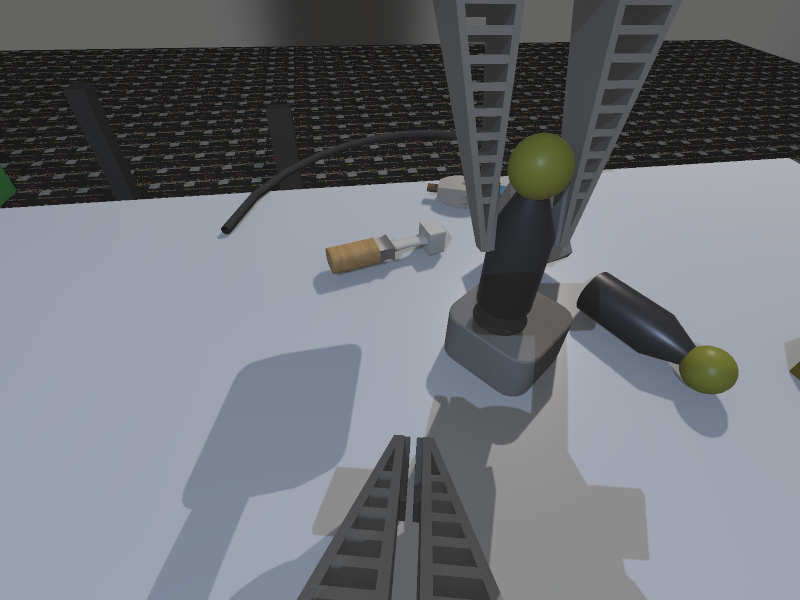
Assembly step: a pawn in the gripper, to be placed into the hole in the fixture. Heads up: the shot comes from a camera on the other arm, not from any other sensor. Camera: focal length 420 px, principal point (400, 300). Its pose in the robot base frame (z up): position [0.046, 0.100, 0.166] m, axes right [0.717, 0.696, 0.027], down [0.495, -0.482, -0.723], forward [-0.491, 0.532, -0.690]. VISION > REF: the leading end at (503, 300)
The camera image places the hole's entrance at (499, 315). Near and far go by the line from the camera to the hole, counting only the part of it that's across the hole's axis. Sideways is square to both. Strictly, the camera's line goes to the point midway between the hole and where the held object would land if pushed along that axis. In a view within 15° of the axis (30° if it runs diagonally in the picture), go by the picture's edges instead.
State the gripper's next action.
It's lined up and straight, so guide it straight in.
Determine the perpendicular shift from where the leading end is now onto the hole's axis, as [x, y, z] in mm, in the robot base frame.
[0.0, 0.0, 0.0]
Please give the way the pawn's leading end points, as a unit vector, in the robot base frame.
[0.00, 0.00, -1.00]
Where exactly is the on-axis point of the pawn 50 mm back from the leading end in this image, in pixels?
(530, 204)
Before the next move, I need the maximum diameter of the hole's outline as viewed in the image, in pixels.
56 px
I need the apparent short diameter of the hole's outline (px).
37 px
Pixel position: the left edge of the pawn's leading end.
(478, 294)
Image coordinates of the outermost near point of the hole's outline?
(494, 334)
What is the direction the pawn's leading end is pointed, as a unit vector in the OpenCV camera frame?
[-0.03, 0.72, 0.69]
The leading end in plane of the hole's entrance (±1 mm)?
No
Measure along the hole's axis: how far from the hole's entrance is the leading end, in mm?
10 mm
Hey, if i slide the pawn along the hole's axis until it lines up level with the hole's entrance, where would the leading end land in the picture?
(499, 315)
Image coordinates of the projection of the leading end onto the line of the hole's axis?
(503, 300)
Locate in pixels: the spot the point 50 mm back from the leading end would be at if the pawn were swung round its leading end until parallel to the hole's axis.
(530, 204)
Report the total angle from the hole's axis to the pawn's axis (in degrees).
0°
